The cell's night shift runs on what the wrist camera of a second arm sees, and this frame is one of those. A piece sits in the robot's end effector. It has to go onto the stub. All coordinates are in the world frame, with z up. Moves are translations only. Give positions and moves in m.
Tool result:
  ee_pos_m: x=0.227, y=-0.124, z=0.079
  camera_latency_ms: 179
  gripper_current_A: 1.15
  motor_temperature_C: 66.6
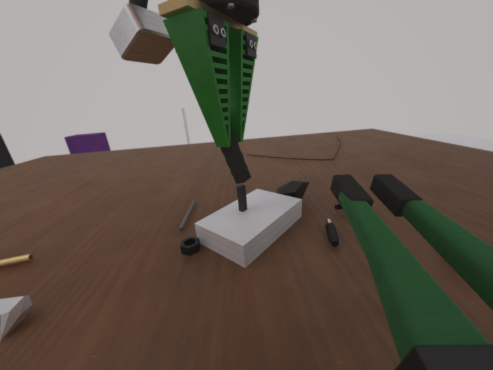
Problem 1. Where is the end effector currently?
x=0.227, y=-0.124, z=0.079

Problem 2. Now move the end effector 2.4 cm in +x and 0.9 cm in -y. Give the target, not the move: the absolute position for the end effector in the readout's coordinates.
x=0.251, y=-0.133, z=0.079
